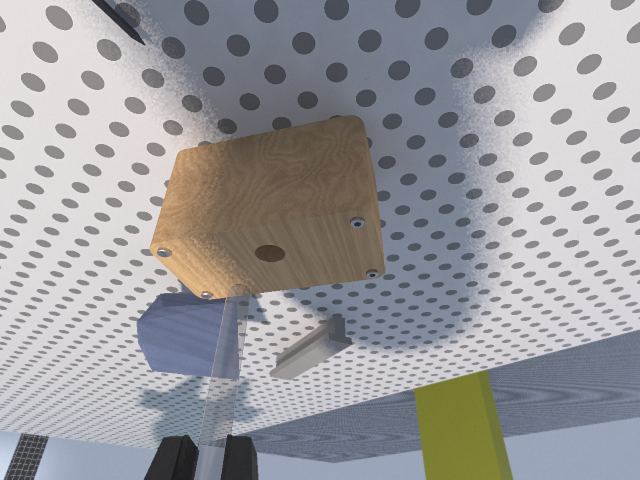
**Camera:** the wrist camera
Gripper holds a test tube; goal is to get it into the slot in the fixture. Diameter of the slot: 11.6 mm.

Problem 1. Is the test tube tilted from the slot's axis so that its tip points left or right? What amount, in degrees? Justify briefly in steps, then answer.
Tip at (240, 286)
50 mm back along its center line: (215, 435)
If it were straight, that would be at (220, 441)
The difference has a component of 4.7 px left
At about 3.69 px/mm, that's 4.7 / 3.69 = 1.3 mm
Its back end leans asin(1.3 / 50) = 1° that way, so its tip points right
So: 1° right

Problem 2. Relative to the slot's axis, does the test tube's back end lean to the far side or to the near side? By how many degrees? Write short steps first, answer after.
Tip at (240, 286)
50 mm back along its center line: (215, 435)
If it were straight, that would be at (220, 441)
The difference has a component of 4.6 px to the near side
At about 0.69 px/mm, that's 4.6 / 0.69 = 6.7 mm
Its back end leans asin(6.7 / 50) = 8° that way, so its tip points to the far side
So: 8° to the near side
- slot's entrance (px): (270, 253)
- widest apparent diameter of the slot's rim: 31 px
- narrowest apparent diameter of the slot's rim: 17 px
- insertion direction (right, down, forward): [0.00, -0.81, 0.59]
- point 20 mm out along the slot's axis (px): (266, 301)
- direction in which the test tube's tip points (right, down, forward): [0.00, -0.72, 0.69]
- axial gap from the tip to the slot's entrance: 14.9 mm
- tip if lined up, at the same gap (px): (267, 288)
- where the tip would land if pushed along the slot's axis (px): (244, 251)
